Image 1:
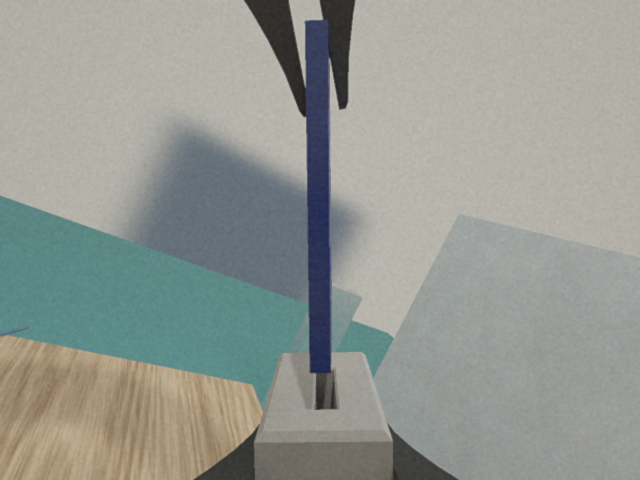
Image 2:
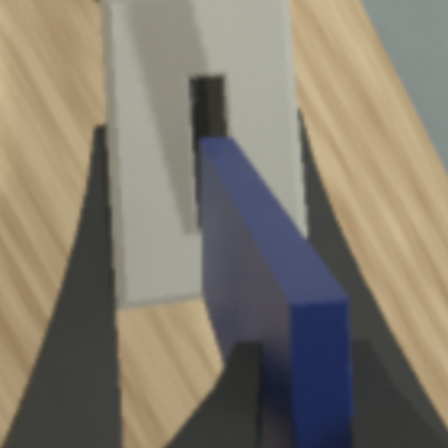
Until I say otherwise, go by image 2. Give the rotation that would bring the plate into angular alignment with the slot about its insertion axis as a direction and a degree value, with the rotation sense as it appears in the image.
anticlockwise 3 deg
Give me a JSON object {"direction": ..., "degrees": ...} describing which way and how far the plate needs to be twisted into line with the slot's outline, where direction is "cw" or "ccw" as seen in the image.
{"direction": "ccw", "degrees": 3}
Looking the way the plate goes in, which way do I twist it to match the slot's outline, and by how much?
Counterclockwise, 3°
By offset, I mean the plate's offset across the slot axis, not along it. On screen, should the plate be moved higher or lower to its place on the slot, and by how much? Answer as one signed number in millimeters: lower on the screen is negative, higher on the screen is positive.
+6.9 mm
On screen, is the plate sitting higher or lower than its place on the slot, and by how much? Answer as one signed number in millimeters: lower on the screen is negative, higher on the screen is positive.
-6.9 mm
